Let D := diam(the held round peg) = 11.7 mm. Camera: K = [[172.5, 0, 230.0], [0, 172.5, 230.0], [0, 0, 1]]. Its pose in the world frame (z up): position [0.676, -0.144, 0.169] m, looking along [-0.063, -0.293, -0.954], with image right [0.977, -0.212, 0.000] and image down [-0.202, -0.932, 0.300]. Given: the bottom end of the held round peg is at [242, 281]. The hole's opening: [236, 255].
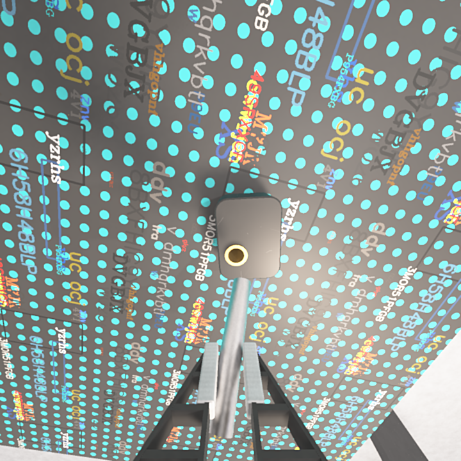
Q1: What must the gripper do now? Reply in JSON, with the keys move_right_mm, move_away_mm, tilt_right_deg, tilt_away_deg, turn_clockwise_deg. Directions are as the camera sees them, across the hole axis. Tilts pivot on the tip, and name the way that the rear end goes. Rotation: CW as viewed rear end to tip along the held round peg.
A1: {"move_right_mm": -2.7, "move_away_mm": -2.7, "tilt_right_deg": 14, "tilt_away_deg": -30, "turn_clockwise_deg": 0}
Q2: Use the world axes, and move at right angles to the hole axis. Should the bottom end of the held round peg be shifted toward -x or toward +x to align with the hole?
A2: -x
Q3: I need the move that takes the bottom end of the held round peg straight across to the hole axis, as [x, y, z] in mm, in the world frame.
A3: [-2.4, 3.0, 0.0]
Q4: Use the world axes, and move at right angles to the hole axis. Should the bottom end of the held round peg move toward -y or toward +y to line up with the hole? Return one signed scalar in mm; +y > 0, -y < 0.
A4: +3.0
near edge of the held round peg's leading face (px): [240, 277]
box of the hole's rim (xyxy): [227, 248, 244, 263]
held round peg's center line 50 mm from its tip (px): [226, 380]
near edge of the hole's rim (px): [235, 248]
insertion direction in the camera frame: [0.00, -0.30, 0.95]
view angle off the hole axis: 26°
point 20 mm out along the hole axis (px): [237, 267]
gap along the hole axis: 34.1 mm
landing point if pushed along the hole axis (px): [239, 258]
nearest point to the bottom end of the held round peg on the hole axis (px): [237, 278]
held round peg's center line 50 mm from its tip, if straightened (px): [250, 357]
